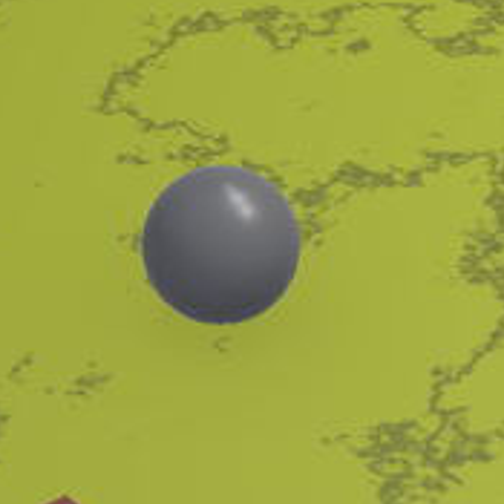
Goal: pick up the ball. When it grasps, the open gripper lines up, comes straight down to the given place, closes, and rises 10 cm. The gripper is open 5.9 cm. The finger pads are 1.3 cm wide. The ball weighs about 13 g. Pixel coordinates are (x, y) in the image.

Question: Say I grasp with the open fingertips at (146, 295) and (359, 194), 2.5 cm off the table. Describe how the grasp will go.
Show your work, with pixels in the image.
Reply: Way in: clear.
The fingers overlap it by 0.9 cm from their tips.
They meet a corner or a slope.
That's too steep for friction to hold.
Answer: It slips out of the fingers as they lift.
